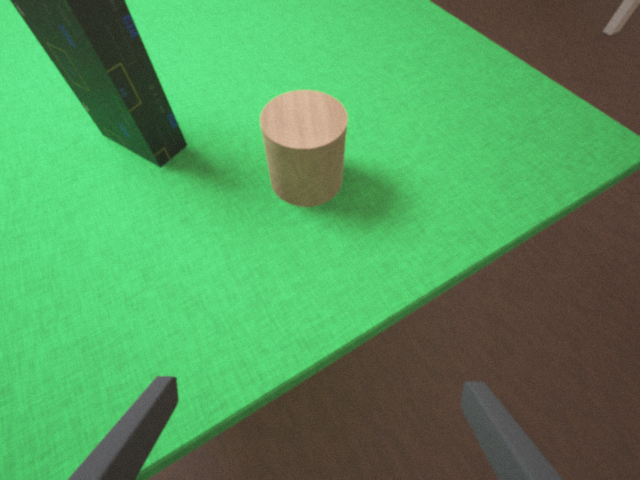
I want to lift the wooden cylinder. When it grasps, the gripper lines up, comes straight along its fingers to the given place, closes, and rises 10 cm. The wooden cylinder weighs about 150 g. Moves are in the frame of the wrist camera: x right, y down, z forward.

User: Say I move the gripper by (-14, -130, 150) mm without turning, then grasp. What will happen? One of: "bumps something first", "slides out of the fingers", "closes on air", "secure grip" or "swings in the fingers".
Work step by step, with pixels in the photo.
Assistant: Open fingertips: (238, 141) and (365, 142)
Their height above the table: 59 mm
Way in: clear.
The fingers overlap it by 22 mm from their tips.
Width at the pads: 63 mm
Once gripped, the pads press on it about 20° from head-on.
Weight: about 150 g
Center of mass: (305, 150)
The pads can hold that.
Answer: secure grip

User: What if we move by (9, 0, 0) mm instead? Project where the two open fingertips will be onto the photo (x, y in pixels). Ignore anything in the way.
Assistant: (204, 388) and (489, 394)

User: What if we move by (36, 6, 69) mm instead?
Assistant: (294, 346) and (475, 349)

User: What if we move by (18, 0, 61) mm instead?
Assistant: (260, 338) and (449, 342)
